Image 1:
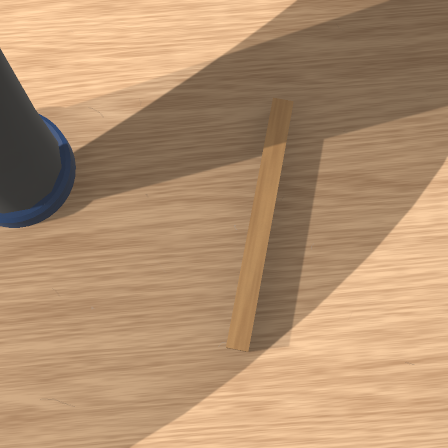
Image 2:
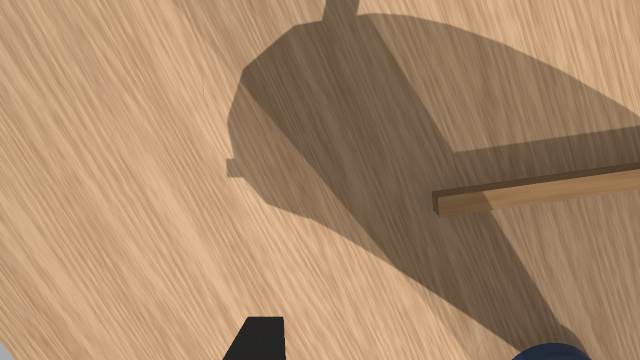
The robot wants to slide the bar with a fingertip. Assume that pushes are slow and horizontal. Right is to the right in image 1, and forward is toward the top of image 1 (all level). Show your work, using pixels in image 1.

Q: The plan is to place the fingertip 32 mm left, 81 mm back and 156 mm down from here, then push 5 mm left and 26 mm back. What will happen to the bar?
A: Center of mass: (260, 221)
Path: (288, 75) to (282, 106)
The line of the push goes through the center of mass.
That leaves almost no lever to turn it.
Answer: It slides along with almost no turn.
